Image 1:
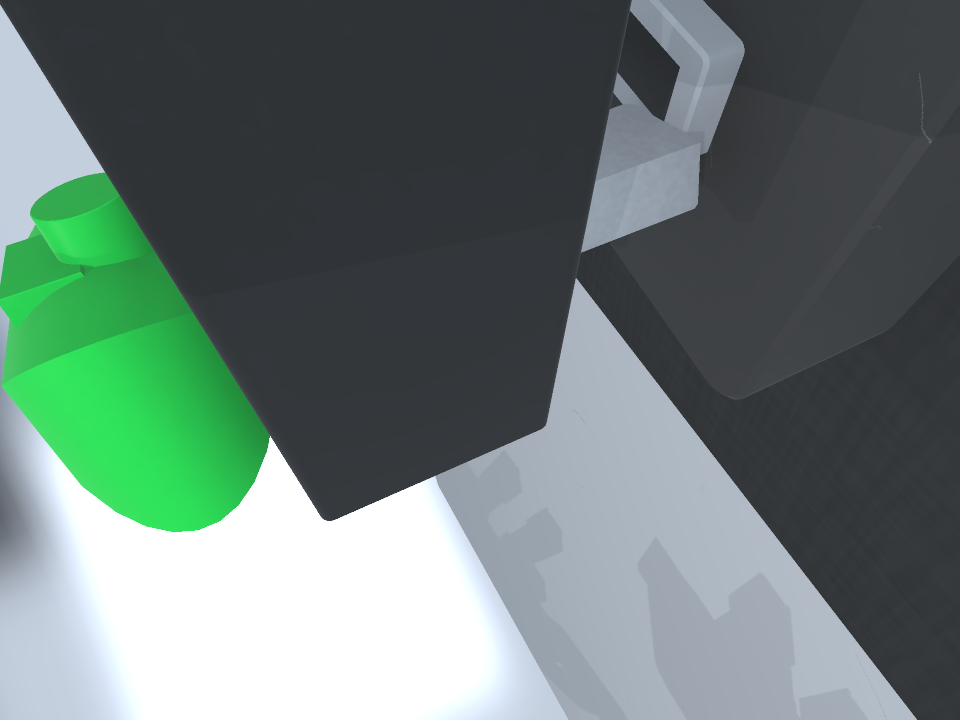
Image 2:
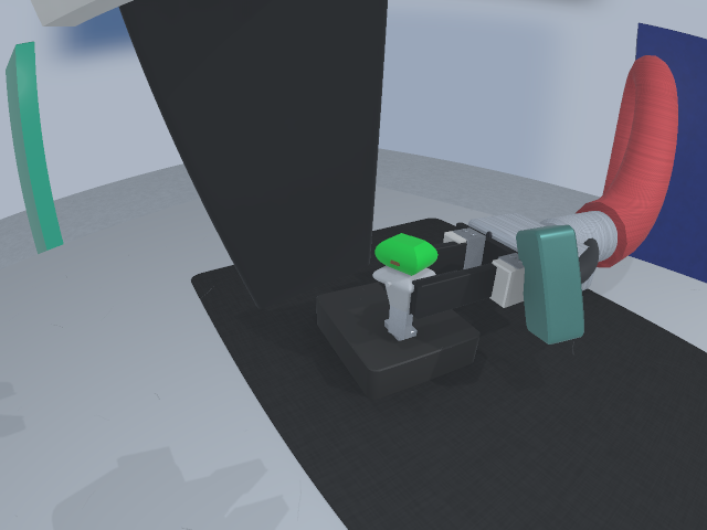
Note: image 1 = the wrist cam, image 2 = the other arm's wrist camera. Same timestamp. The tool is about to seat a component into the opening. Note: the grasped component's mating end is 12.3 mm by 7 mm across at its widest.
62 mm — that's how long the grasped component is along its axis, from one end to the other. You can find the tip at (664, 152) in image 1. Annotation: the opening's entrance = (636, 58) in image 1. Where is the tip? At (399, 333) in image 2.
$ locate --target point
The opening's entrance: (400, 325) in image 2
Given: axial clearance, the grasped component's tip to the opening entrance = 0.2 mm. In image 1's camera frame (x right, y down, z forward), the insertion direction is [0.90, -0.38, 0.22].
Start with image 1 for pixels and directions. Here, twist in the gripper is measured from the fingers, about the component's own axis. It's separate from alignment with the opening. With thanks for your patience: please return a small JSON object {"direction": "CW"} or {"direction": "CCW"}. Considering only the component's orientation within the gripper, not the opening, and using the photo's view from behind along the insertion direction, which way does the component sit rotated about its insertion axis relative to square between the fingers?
{"direction": "CCW"}
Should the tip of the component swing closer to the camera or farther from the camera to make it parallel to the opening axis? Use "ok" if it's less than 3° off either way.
ok
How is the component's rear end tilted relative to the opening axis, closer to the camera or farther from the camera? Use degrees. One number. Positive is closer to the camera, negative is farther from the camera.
-1
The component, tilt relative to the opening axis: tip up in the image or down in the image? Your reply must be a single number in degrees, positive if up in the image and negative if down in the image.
0
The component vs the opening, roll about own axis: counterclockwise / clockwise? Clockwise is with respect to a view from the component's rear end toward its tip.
Counterclockwise
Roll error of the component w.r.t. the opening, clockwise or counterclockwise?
Counterclockwise
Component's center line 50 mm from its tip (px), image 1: (186, 327)
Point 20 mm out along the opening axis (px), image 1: (457, 119)
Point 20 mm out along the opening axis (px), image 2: (403, 298)
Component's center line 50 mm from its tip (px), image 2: (405, 260)
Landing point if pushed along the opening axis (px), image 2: (399, 334)
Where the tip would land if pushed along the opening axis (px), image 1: (666, 151)
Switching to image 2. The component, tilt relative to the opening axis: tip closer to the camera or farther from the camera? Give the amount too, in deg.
0°
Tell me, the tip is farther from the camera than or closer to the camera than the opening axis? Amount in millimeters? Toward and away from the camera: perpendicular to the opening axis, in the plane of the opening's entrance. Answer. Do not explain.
Closer, 9.8 mm
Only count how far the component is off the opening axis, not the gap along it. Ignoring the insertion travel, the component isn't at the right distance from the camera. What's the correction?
Move it farther from the camera.
